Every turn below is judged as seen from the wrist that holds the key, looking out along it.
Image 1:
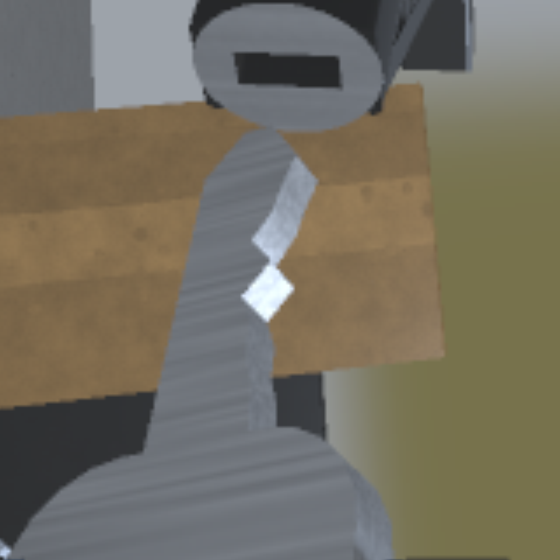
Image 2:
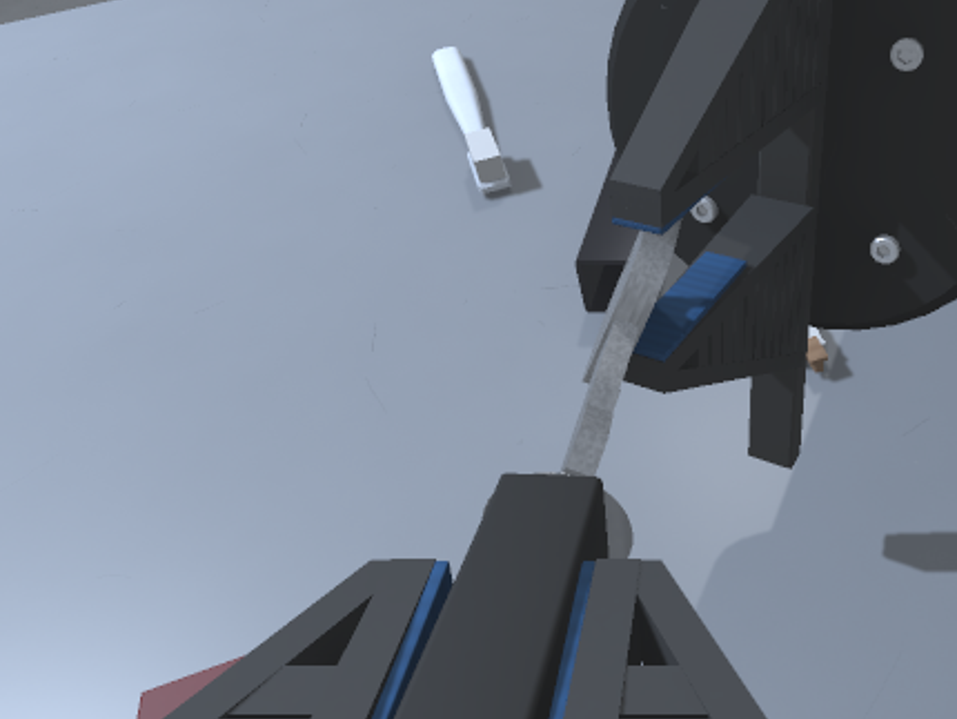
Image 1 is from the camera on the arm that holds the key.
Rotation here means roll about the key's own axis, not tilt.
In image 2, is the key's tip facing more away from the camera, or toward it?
toward
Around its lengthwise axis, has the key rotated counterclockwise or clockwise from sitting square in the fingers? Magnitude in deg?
22° counterclockwise
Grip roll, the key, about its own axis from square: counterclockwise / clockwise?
counterclockwise
